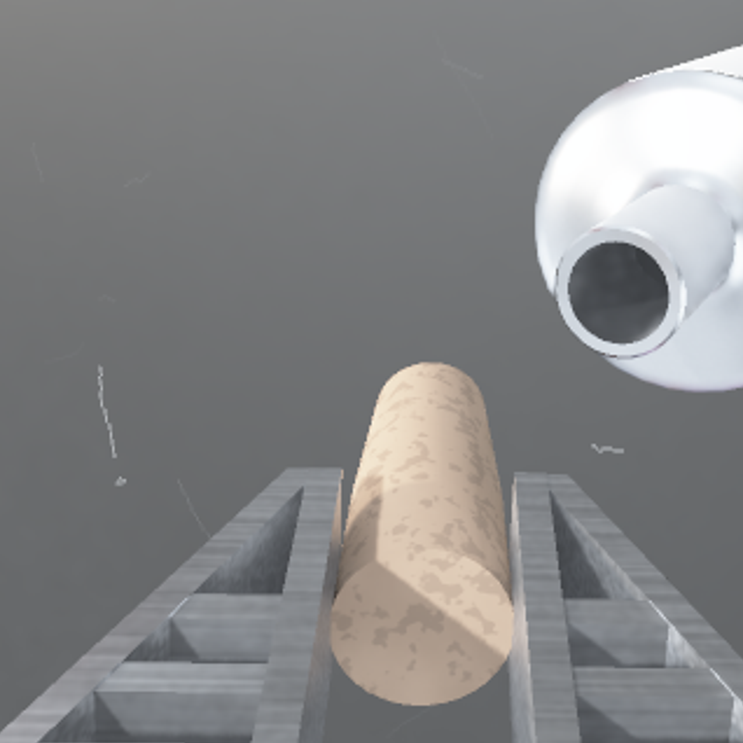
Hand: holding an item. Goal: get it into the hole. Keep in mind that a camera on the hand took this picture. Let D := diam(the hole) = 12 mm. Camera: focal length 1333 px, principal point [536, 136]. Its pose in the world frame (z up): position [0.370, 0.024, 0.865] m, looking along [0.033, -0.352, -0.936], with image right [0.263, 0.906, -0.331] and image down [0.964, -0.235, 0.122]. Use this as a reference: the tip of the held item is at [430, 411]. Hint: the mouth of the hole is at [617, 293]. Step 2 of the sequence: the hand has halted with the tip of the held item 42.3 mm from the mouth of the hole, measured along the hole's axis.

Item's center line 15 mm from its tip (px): [426, 511]
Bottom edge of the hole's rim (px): [617, 343]
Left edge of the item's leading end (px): [376, 416]
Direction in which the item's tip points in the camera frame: [-0.06, -0.30, 0.95]
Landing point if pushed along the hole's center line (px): [579, 295]
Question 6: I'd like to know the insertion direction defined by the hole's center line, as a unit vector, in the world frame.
[0.00, 0.00, -1.00]
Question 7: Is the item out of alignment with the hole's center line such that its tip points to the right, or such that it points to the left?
Left
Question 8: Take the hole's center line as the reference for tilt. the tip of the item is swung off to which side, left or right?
left
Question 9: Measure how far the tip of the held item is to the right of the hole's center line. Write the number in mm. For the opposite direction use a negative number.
-4.6
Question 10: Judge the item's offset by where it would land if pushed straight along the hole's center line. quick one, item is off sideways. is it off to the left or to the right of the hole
to the left
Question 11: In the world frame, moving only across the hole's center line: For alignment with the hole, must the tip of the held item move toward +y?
Yes
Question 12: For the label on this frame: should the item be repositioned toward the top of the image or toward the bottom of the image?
Top
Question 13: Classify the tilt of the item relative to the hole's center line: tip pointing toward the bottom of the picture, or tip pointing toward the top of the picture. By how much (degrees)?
10° up
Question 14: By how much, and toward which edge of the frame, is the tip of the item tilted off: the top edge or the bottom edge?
10° toward the top edge
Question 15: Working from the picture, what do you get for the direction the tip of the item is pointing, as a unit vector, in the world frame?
[-0.27, -0.32, -0.91]
